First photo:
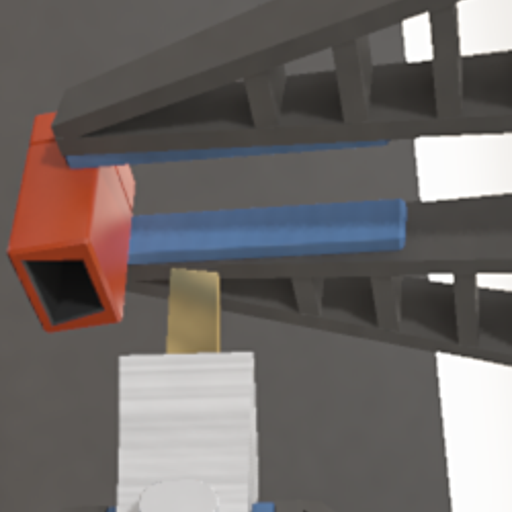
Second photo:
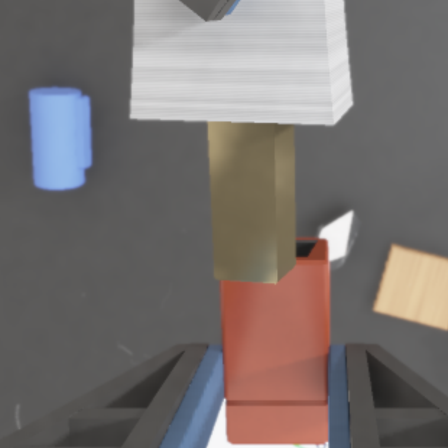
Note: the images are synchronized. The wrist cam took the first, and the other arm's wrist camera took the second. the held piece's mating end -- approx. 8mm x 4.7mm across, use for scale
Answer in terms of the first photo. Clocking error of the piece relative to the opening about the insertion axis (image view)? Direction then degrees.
CW 10 deg
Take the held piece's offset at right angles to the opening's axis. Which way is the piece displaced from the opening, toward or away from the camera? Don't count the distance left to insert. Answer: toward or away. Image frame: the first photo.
toward
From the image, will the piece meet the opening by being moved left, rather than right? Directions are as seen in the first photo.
Yes
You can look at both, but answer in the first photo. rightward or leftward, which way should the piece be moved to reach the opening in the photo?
leftward
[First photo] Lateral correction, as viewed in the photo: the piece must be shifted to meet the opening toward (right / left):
Left
